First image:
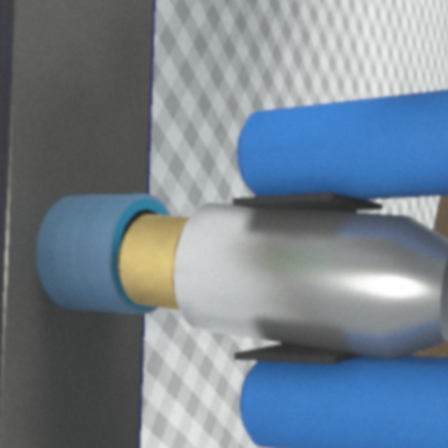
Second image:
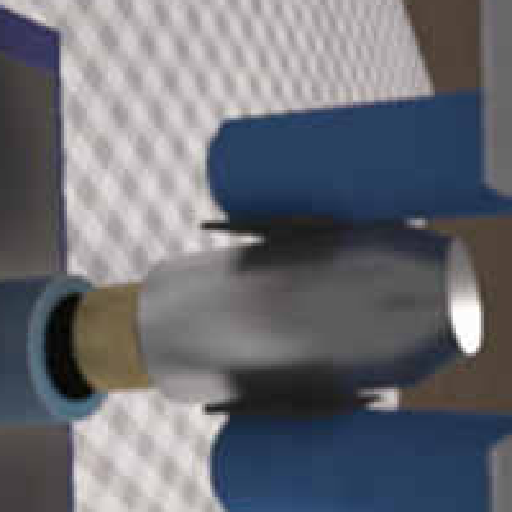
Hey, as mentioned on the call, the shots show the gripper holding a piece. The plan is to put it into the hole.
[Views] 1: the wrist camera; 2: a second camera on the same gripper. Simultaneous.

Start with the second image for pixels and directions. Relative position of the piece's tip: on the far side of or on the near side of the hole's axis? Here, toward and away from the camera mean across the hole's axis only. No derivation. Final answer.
Far side
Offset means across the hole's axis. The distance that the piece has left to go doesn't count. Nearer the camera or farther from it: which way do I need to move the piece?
Nearer the camera.
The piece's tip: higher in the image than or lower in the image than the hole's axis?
Higher
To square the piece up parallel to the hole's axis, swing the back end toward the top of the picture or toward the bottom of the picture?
Down
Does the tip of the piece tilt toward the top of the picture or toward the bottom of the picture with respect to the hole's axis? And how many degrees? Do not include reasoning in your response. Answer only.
4° down
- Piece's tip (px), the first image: [136, 258]
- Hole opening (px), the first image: [146, 254]
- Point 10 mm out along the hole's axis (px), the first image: [196, 255]
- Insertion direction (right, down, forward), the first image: [-0.89, -0.02, 0.46]
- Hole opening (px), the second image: [76, 347]
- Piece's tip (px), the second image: [94, 341]
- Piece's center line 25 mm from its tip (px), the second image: [252, 321]
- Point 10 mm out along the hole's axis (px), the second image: [138, 345]
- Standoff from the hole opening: 0.5 mm
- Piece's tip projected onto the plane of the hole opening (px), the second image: [91, 341]
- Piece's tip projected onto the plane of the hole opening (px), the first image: [134, 258]
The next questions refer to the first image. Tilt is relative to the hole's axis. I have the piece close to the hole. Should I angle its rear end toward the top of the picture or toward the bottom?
Top
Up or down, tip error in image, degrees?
Up 4°
